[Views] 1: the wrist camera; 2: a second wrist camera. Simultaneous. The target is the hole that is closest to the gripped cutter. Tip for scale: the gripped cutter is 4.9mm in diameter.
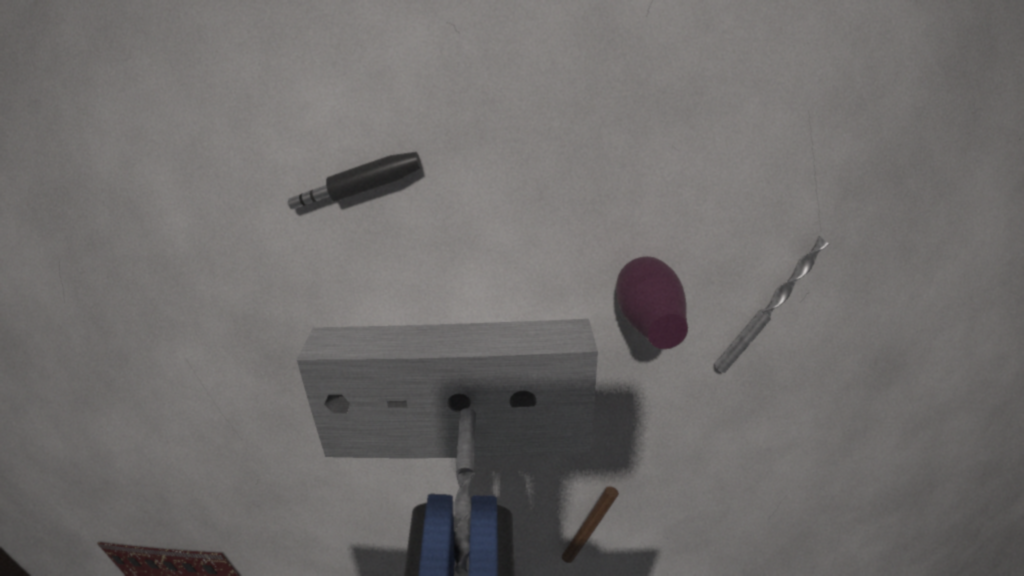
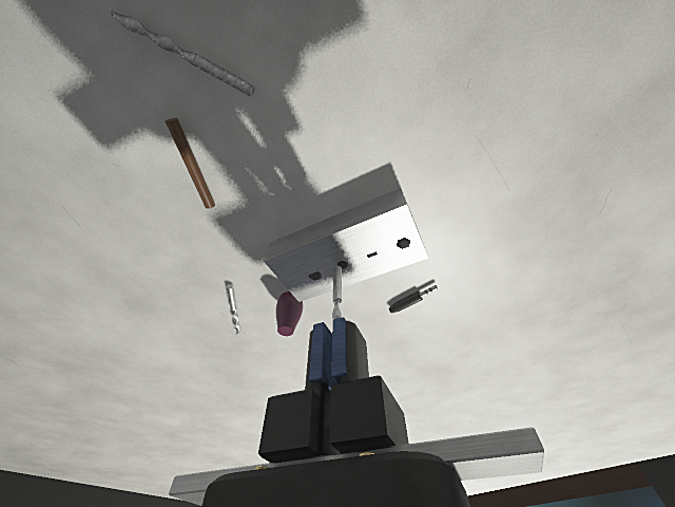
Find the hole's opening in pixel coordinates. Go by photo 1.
(459, 403)

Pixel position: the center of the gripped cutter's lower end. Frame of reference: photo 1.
(467, 413)

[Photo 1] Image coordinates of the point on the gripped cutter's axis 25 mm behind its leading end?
(465, 473)

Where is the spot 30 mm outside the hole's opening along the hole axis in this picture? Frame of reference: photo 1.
(454, 475)

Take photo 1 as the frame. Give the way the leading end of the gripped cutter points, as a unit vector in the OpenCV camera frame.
[-0.03, -0.45, 0.89]

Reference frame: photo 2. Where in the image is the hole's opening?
(342, 265)

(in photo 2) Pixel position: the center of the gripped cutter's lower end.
(337, 268)

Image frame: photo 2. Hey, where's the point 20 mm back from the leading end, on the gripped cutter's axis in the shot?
(337, 293)

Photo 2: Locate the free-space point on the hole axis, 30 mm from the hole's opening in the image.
(343, 304)

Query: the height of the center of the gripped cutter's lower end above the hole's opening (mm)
2.9

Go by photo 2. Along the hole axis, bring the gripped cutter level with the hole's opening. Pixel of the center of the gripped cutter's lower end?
(337, 264)

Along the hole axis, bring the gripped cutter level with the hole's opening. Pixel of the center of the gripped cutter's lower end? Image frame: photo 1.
(468, 407)

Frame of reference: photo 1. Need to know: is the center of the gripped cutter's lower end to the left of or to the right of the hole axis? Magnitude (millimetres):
2.7 mm right

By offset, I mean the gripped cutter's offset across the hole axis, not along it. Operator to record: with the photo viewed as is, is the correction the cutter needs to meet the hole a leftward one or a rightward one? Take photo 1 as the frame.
Leftward
